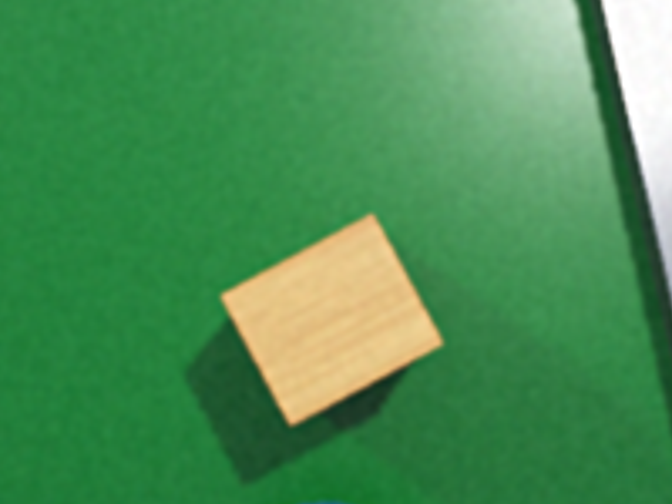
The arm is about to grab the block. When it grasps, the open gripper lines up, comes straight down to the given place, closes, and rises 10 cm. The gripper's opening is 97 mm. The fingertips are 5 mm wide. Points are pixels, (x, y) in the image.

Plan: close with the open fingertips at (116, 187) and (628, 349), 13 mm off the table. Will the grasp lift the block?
No.
